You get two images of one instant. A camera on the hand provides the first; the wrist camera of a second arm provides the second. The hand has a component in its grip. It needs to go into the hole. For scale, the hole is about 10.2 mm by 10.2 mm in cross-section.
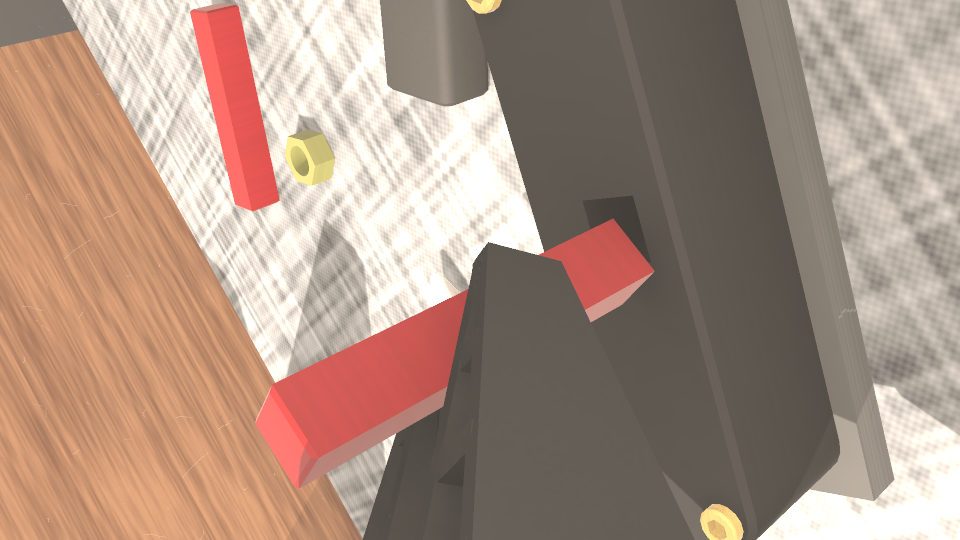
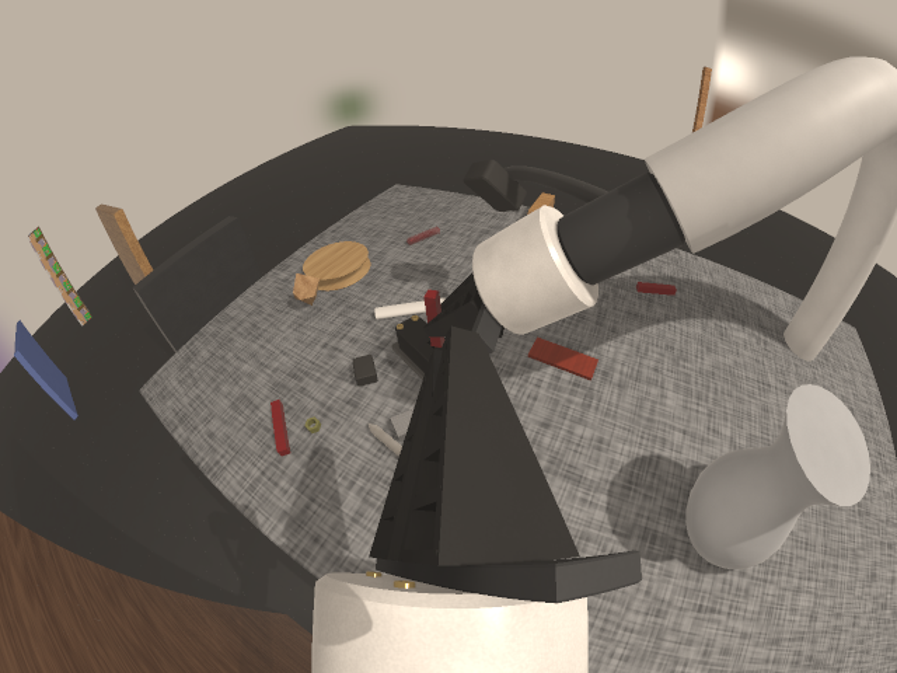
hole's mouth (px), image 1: [615, 230]
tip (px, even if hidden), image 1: [620, 261]
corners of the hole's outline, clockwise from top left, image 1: [582, 200], [632, 195], [650, 261], [600, 263]
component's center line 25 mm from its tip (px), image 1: [498, 325]
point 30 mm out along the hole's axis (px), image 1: [469, 308]
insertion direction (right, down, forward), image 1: [0.72, -0.36, 0.59]
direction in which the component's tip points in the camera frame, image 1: [0.74, -0.35, 0.58]
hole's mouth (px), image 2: [434, 342]
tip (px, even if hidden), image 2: [438, 343]
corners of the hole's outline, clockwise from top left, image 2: [426, 342], [435, 337], [442, 343], [433, 348]
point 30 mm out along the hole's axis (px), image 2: [432, 318]
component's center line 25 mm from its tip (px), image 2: [435, 323]
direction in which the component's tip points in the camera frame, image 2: [0.07, 0.70, 0.71]
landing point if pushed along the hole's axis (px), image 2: [438, 344]
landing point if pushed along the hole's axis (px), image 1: [627, 257]
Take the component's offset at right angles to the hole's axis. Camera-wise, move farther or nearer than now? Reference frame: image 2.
Farther
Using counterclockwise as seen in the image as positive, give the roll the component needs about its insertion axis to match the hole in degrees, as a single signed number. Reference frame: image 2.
-33.0
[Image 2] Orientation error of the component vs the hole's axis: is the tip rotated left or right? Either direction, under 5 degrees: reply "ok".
ok
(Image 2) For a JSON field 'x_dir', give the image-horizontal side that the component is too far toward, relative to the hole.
right
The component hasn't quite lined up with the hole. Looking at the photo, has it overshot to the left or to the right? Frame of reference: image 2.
It has overshot to the right.
